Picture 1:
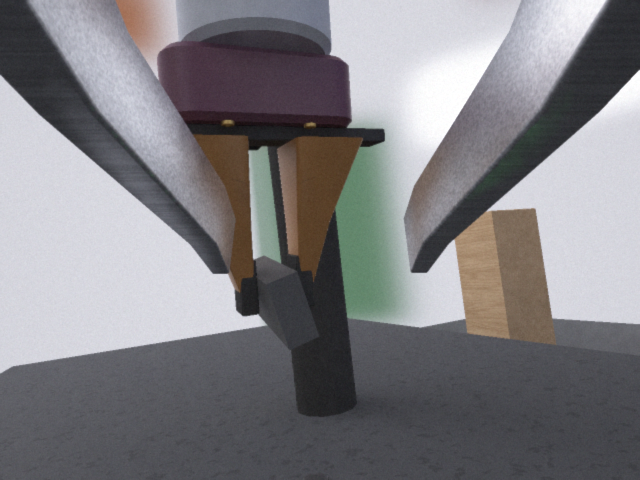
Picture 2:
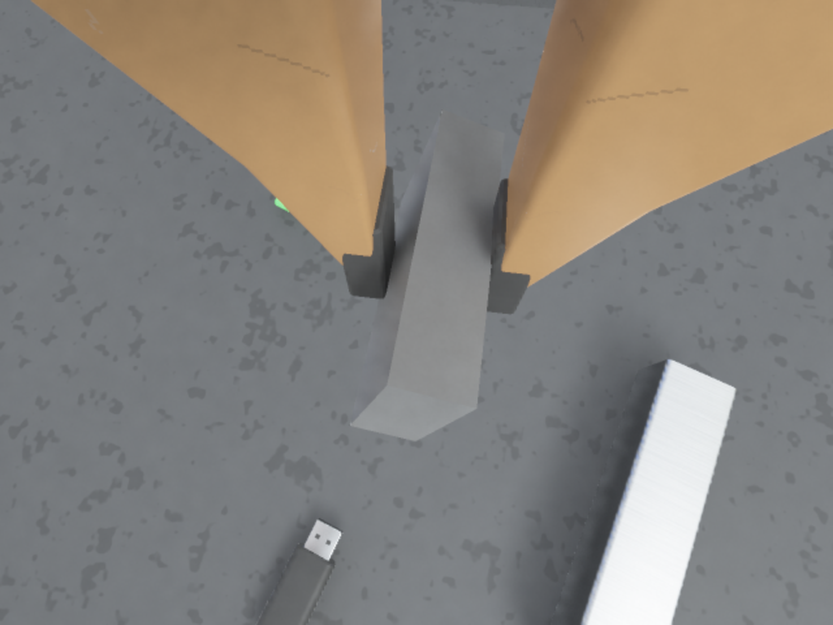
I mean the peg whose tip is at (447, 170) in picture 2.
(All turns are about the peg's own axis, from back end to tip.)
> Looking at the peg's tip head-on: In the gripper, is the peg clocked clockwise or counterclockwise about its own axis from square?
Counterclockwise
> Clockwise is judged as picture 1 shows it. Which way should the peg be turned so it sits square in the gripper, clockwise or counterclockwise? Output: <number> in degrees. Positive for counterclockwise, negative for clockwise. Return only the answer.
-16.1
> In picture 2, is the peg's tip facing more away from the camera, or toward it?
Away
